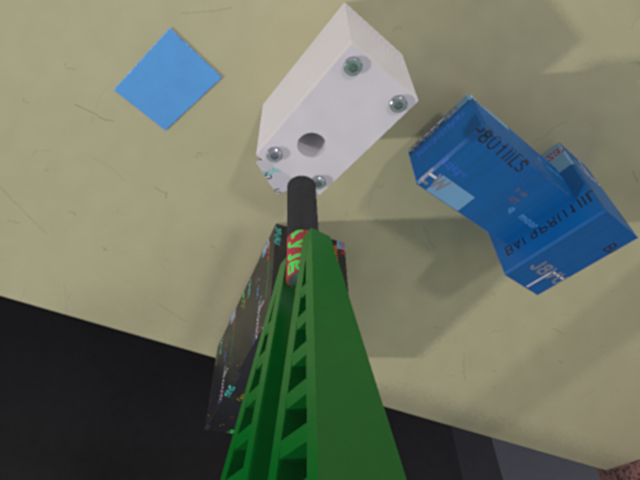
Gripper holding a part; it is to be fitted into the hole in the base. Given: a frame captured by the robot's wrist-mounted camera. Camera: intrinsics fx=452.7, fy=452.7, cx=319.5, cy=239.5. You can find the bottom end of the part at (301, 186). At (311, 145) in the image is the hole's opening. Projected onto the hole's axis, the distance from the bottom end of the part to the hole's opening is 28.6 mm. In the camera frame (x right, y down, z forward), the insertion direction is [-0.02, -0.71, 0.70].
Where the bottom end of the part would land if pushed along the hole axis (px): (302, 141)

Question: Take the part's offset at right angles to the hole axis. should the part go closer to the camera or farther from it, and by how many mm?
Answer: farther from the camera, 1.6 mm

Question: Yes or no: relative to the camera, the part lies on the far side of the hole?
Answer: No
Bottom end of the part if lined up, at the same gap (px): (312, 189)
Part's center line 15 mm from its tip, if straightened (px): (301, 213)
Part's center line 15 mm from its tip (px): (302, 214)

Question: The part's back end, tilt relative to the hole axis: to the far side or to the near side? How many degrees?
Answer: Far side, 1 deg

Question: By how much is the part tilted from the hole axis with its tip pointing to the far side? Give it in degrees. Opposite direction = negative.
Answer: -1

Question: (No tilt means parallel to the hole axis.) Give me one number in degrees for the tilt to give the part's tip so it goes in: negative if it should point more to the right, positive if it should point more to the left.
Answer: -2°

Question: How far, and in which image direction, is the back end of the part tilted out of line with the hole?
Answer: 2° to the right
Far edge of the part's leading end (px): (301, 196)
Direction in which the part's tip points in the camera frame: [-0.05, -0.73, 0.69]
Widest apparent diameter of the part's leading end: 28 px
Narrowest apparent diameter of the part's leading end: 21 px
